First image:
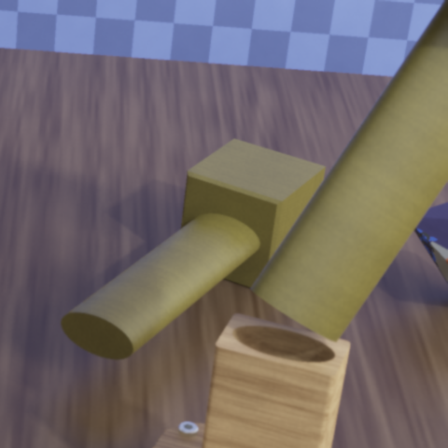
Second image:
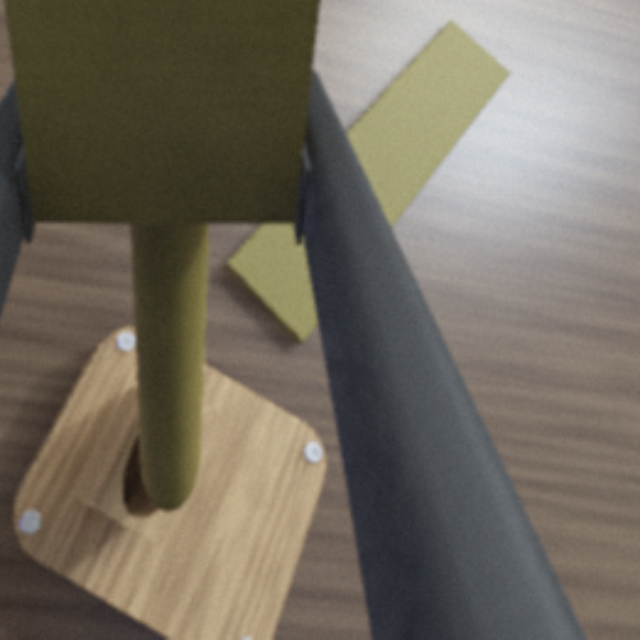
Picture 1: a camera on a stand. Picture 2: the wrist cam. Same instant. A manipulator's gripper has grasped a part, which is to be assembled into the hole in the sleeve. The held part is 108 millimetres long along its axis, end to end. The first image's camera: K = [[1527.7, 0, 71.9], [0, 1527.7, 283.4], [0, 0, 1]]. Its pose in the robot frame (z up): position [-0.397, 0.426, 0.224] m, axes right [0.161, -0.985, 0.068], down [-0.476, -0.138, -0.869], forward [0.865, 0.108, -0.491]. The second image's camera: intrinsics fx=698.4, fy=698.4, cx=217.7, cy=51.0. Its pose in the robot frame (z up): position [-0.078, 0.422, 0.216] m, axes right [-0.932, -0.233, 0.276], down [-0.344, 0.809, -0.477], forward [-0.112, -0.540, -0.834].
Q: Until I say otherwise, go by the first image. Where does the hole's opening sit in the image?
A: (283, 343)
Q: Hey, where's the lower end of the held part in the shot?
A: (293, 315)
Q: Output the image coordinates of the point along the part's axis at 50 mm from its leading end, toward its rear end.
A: (429, 116)
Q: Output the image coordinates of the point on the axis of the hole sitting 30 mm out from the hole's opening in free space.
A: (303, 219)
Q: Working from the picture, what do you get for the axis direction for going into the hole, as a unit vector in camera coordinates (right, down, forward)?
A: [-0.07, 0.87, 0.49]
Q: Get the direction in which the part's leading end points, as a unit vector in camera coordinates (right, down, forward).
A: [-0.53, 0.83, 0.18]
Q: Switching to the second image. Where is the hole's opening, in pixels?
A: (160, 456)
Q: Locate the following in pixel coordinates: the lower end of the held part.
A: (170, 450)
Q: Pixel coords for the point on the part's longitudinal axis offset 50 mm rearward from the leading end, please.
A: (170, 270)
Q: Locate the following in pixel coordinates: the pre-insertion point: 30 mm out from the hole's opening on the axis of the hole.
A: (196, 457)
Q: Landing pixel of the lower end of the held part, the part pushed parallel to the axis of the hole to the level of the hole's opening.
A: (162, 450)
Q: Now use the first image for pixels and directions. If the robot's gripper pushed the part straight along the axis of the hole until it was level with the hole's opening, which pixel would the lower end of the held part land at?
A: (289, 345)
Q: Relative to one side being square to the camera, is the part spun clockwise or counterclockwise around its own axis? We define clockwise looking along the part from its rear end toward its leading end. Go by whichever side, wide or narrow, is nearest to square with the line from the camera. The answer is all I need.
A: counterclockwise
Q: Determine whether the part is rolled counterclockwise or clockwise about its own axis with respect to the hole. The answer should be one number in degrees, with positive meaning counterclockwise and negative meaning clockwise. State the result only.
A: 23
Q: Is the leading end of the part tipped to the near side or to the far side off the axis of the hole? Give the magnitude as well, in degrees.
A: near side, 22°
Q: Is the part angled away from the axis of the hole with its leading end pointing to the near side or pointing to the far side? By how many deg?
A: near side, 22°
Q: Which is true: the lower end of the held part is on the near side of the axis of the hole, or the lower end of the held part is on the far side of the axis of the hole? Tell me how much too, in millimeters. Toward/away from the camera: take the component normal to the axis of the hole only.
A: near side, 0.2 mm
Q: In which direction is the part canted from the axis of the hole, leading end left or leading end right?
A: left
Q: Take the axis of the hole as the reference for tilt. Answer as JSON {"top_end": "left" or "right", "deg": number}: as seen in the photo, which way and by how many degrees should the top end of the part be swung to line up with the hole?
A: {"top_end": "left", "deg": 25}
